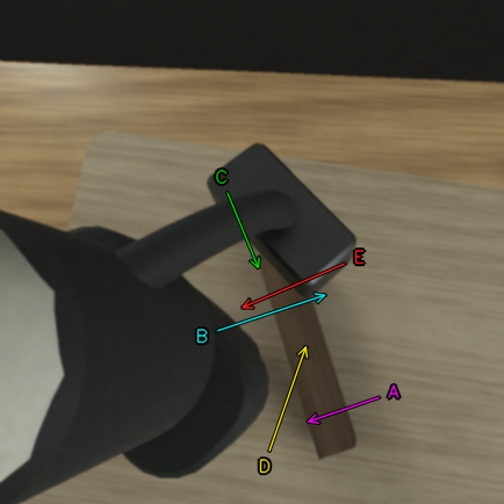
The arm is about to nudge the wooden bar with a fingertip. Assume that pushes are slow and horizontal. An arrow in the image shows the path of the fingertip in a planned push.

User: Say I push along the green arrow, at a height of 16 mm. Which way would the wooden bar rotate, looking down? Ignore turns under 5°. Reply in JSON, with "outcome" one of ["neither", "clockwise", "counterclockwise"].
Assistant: {"outcome": "neither"}
